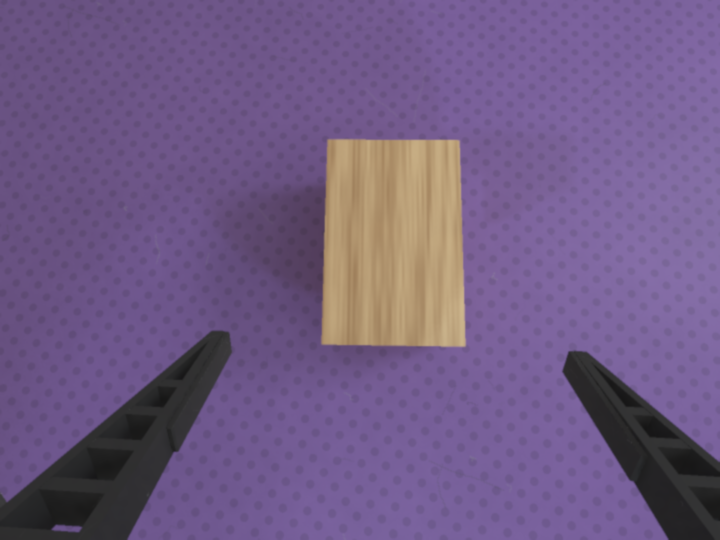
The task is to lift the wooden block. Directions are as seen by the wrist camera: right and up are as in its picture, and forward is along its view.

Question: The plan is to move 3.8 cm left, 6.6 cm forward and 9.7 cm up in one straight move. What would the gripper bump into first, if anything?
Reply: The wooden block

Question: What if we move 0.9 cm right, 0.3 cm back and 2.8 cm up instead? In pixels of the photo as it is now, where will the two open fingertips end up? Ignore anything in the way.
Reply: (256, 258) and (598, 276)

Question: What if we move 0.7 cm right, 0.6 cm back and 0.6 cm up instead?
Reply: (247, 327) and (596, 347)

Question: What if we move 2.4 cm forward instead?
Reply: (250, 330) and (532, 346)

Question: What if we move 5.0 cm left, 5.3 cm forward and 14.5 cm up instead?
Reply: (159, 7) and (395, 16)

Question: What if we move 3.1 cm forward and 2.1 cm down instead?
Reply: (255, 380) and (525, 396)

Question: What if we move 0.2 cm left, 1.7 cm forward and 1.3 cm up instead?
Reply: (240, 298) and (535, 314)

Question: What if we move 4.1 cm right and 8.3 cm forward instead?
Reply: (357, 314) and (563, 325)

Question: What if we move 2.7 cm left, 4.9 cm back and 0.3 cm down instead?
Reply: (29, 397) and (555, 429)
